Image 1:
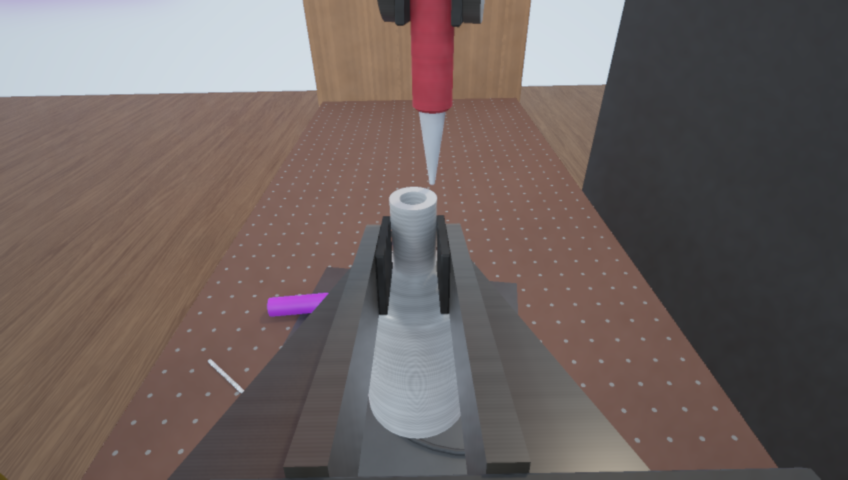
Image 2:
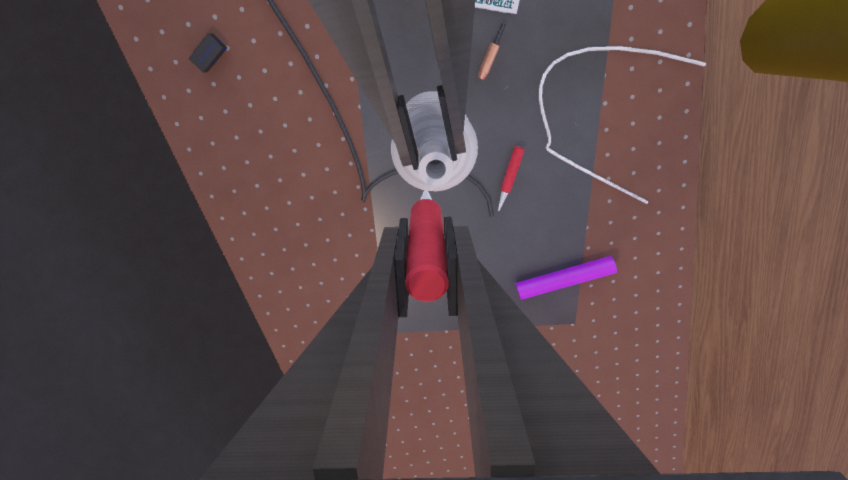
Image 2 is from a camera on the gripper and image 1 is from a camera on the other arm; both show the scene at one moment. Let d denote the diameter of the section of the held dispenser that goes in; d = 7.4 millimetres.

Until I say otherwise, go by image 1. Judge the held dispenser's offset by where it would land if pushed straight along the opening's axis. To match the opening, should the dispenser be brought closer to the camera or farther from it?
Closer

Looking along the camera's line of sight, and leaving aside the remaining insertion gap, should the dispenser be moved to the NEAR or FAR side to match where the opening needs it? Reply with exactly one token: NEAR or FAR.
NEAR

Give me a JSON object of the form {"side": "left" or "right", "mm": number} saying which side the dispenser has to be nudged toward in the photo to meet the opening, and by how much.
{"side": "left", "mm": 5.6}

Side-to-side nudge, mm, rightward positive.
-5.6 mm

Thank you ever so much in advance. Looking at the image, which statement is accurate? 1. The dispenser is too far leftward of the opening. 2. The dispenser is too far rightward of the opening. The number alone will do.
2
